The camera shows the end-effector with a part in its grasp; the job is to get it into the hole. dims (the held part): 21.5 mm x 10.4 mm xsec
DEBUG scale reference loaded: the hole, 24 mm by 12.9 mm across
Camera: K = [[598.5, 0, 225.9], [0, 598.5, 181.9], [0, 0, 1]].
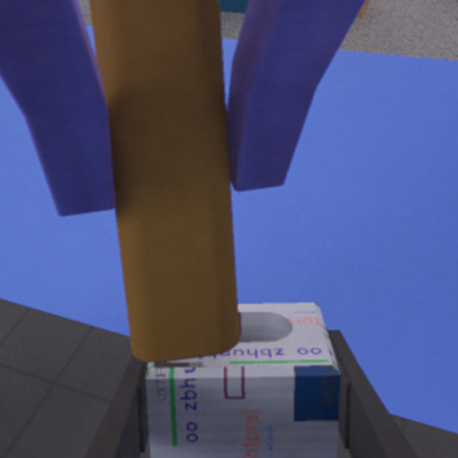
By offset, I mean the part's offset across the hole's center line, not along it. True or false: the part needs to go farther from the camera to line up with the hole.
True
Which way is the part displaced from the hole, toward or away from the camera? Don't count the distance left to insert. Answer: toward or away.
toward
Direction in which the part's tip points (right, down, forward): [0.06, 0.95, 0.29]
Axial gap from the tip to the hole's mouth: 4.0 mm
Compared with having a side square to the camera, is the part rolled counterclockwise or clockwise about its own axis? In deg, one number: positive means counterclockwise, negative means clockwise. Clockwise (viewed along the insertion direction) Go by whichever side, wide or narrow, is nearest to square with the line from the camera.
1.7
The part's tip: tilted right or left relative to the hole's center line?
Right
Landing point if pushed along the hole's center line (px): (187, 364)
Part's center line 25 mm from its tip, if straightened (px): (181, 229)
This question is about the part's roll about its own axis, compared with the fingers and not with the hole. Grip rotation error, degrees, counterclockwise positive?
-6.8°
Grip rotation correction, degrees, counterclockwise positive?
+6.8°
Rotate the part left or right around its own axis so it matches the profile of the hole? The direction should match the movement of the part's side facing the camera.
Left
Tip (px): (186, 346)
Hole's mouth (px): (238, 326)
